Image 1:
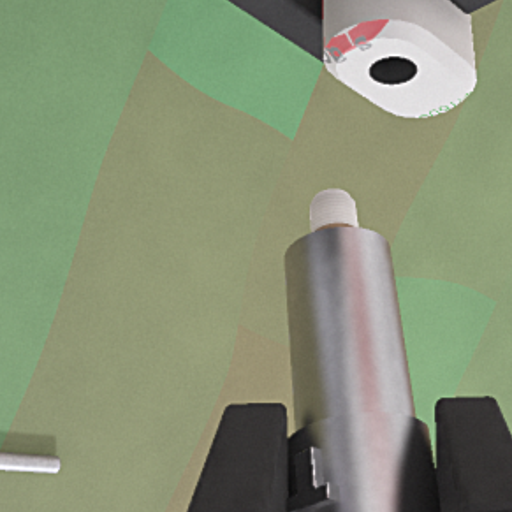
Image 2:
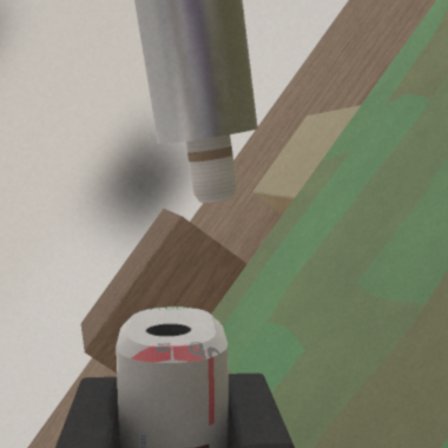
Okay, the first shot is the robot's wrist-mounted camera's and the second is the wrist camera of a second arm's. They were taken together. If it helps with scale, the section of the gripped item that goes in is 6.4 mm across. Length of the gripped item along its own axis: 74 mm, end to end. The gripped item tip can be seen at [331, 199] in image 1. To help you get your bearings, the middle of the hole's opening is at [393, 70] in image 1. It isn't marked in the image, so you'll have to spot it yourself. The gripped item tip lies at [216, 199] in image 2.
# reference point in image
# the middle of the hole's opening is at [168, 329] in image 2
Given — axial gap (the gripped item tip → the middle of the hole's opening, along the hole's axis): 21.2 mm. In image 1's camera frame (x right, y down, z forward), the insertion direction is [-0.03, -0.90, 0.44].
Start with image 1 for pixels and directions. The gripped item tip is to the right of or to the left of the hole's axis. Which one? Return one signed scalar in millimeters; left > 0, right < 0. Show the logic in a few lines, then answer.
Tip at [331, 199], hole at [393, 70]
Gap along the axis ≈ 21.2 mm
Pushed straight in, it lands at [329, 73]
Its miss has a component of 63.7 px left
Scale that way ≈ 6.71 px/mm
Offset = 63.7 / 6.71 = 9.5 mm
=> +9.5

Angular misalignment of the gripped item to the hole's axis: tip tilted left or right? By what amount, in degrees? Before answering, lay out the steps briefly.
Tip at [331, 199]
30 mm back along its center line: [353, 401]
If it were straight, that would be at [334, 411]
The difference has a component of 19.5 px right
At about 8.07 px/mm, that's 19.5 / 8.07 = 2.4 mm
Its tail end leans asin(2.4 / 30) = 5° that way, so its tip points left
=> 5° left

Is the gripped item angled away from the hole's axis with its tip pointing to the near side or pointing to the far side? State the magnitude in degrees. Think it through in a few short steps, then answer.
If it were straight, the gripped item would be seen about 62° from end-on
It's seen about 56° from end-on
Its tail end leans 62 - 56 = 6° to the near side, so its tip points to the far side
=> 6° to the far side
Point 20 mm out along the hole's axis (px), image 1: [399, 189]
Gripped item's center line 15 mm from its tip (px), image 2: [201, 94]
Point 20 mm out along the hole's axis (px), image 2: [165, 205]
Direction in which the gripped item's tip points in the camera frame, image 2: [0.15, 0.97, 0.20]
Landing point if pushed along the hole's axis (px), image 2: [217, 339]

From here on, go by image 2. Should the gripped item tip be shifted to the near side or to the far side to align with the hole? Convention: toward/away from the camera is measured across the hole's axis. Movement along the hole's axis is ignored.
Far side
